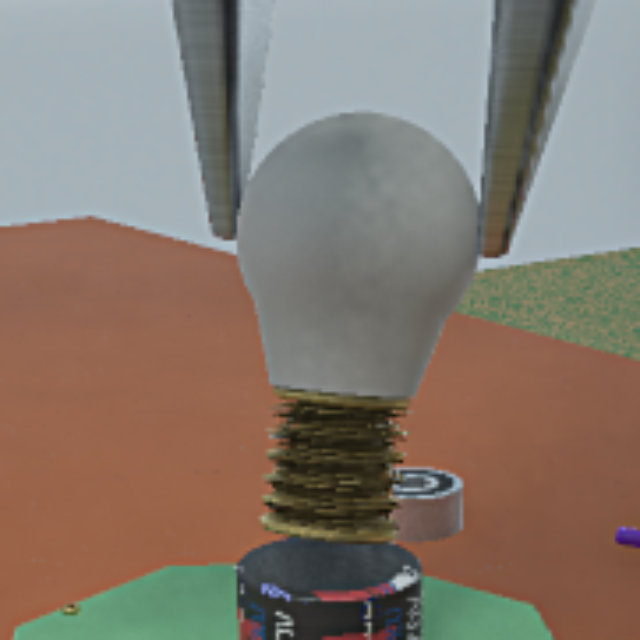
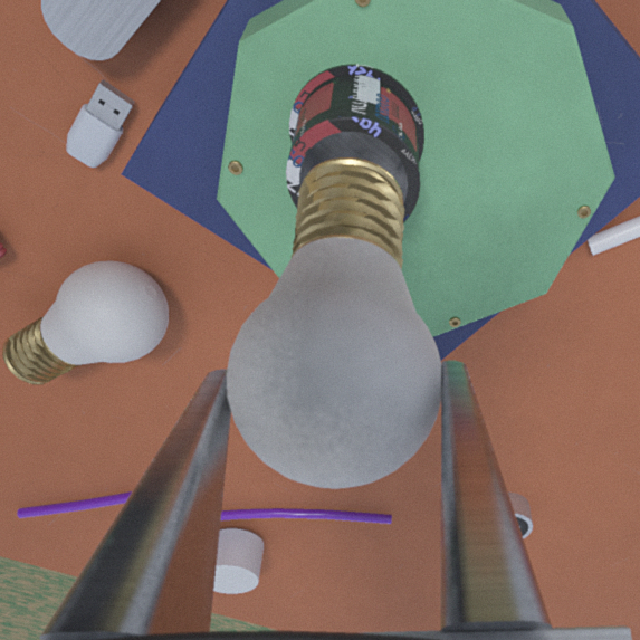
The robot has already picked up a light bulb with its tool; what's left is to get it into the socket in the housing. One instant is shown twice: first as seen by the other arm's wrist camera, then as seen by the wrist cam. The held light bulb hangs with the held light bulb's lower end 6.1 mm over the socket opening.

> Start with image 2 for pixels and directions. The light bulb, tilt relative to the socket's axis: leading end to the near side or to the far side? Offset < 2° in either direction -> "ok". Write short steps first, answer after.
If it were straight, the light bulb would be seen about 29° from end-on
It's seen about 43° from end-on
Its back end leans 43 - 29 = 14° to the far side, so its leading end points to the near side
=> near side
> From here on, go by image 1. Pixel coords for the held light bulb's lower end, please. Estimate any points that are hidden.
[327, 533]
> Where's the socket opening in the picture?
[328, 564]
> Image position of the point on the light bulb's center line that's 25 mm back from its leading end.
[341, 396]
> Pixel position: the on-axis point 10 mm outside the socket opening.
[327, 512]
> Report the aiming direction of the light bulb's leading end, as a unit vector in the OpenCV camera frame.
[-0.09, 0.99, 0.07]
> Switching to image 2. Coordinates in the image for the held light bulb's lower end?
[352, 196]
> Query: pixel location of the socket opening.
[353, 184]
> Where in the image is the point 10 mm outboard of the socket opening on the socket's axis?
[352, 204]
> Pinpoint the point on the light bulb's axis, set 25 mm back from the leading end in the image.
[346, 274]
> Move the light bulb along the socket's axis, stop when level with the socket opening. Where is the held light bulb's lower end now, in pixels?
[353, 184]
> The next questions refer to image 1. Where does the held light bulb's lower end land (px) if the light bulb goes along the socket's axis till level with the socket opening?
[328, 564]
